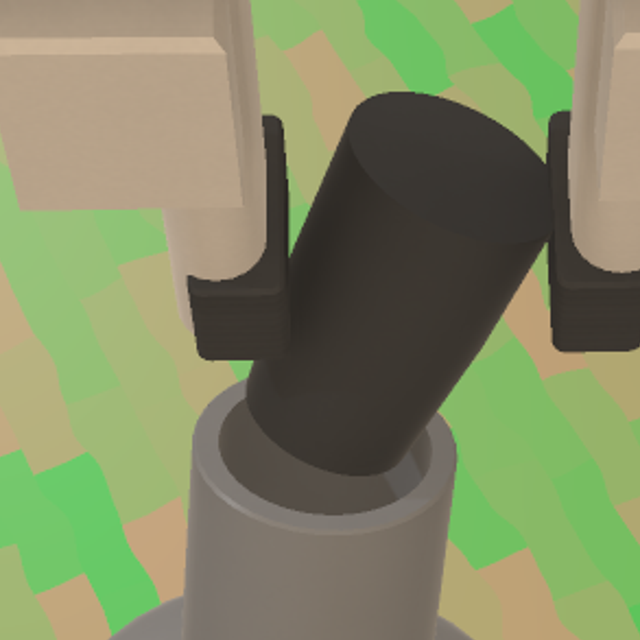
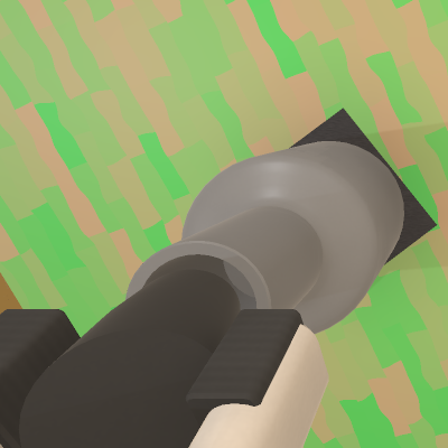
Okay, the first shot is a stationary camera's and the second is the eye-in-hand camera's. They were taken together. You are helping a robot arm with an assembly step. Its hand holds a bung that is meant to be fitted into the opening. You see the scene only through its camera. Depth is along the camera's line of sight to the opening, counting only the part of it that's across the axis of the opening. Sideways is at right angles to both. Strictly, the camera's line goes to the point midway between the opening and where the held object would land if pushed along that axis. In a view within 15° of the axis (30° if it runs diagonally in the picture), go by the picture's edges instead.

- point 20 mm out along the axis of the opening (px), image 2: (135, 354)
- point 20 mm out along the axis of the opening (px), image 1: (339, 301)
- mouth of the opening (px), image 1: (326, 444)
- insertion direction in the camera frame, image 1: [-0.17, 0.77, 0.61]
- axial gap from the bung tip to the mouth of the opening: 4.1 mm

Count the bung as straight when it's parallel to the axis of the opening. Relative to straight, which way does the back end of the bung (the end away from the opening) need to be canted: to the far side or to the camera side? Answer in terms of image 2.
Far side
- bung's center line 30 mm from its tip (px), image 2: (143, 391)
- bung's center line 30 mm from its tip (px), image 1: (434, 209)
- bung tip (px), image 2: (186, 316)
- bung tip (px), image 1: (327, 414)
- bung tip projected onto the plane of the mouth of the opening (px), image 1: (325, 443)
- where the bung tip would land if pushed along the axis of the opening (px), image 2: (197, 308)
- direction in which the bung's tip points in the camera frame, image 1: [-0.46, 0.72, 0.53]
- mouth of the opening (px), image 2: (198, 309)
